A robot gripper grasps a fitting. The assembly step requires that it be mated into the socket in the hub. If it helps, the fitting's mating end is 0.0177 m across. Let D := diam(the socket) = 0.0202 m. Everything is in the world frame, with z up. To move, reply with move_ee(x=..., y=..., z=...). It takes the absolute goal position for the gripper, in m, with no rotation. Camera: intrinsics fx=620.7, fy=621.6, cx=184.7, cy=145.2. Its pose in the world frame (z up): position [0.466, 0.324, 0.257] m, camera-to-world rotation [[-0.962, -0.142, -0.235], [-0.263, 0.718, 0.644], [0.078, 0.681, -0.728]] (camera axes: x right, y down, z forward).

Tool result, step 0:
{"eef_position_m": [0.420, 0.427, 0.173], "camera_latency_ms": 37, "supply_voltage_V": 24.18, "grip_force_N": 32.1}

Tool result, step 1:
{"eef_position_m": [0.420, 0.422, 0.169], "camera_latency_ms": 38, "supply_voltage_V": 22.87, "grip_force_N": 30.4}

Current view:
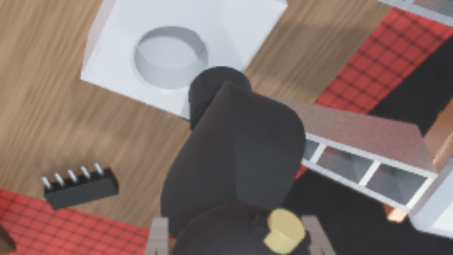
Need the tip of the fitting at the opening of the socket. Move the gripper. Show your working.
Now at [0.420, 0.422, 0.169]
Move by [0.016, -0.006, -0.001]
x: 0.420 + 0.016 = 0.436
y: 0.422 - 0.006 = 0.416
z: 0.169 - 0.001 = 0.168
Final answer: move_ee(x=0.436, y=0.416, z=0.168)
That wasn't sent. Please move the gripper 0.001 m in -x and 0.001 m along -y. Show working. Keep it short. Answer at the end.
Now at [0.420, 0.422, 0.169]
Move by [-0.001, -0.001, 0.000]
x: 0.420 - 0.001 = 0.419
y: 0.422 - 0.001 = 0.421
z: 0.169 + 0.000 = 0.169
Final answer: move_ee(x=0.419, y=0.421, z=0.169)
